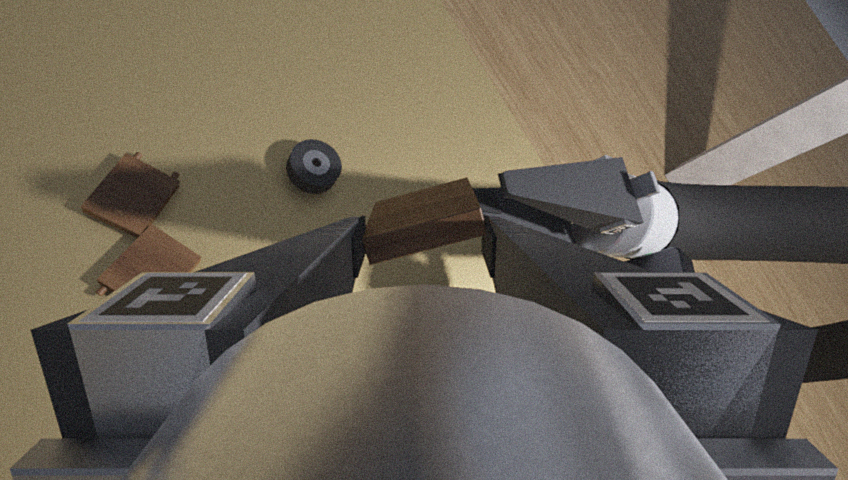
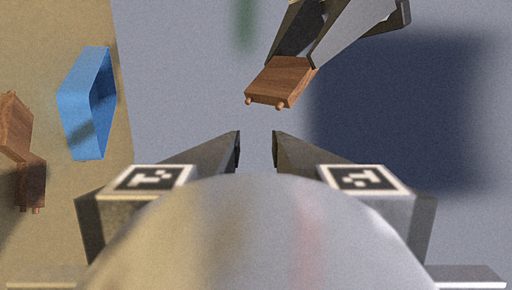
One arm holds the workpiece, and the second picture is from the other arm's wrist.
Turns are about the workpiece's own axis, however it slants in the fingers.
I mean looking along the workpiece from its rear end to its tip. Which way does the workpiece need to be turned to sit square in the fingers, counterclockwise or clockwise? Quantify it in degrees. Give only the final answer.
16° clockwise

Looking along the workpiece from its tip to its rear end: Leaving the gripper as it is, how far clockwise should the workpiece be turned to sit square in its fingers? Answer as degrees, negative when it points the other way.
-16

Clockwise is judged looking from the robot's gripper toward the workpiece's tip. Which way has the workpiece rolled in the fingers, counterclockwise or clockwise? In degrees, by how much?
16° counterclockwise
